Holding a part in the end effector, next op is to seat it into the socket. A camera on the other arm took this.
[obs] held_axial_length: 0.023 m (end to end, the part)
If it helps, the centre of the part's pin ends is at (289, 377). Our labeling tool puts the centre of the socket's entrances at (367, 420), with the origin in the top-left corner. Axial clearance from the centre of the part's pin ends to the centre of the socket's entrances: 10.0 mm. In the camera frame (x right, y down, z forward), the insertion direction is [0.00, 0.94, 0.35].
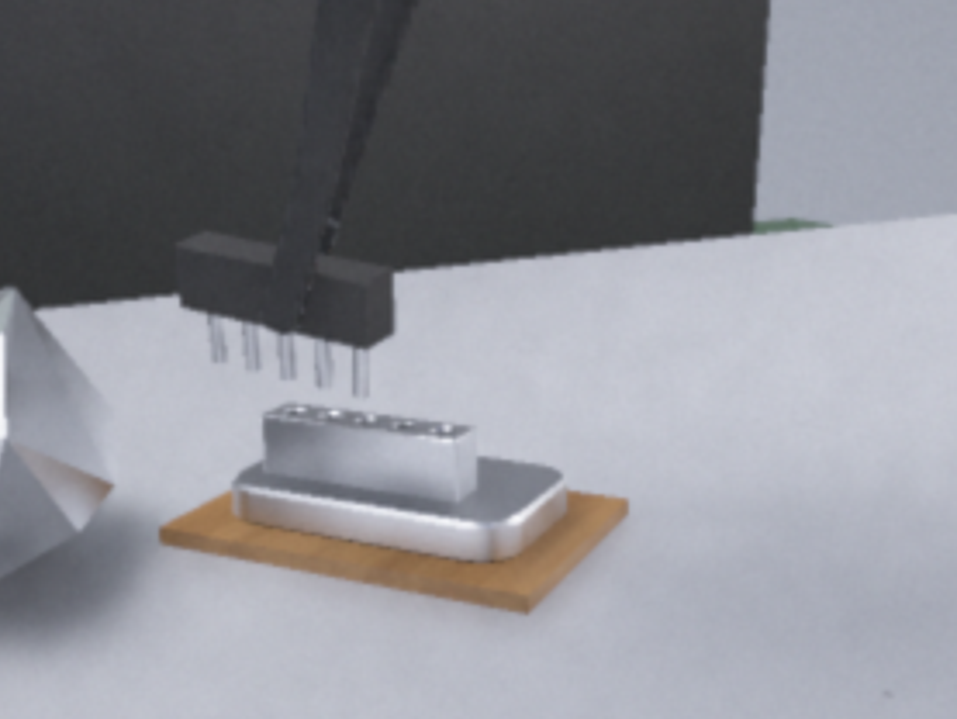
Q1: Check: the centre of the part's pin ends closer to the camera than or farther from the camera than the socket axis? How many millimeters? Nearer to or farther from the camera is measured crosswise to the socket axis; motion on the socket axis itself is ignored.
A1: Can't tell exactly from this view: somewhere between 6.0 mm closer and 4.0 mm farther. I'd look again from closer, or from another side.

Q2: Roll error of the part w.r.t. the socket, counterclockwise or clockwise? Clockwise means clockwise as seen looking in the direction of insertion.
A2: clockwise

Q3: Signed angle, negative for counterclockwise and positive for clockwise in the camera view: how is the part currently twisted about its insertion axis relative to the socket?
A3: 4°

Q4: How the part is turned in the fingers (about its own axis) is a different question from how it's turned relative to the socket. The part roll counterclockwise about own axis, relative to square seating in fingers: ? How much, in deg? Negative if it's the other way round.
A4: -20

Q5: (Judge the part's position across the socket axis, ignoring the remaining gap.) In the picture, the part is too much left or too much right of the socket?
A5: Too much left

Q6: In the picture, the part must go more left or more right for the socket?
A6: More right

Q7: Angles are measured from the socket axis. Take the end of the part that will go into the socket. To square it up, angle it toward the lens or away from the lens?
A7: Toward the lens
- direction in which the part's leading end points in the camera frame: [-0.01, 0.87, 0.49]
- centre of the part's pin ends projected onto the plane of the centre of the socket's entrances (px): (291, 429)
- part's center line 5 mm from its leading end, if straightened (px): (287, 350)
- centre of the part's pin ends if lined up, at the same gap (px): (366, 369)
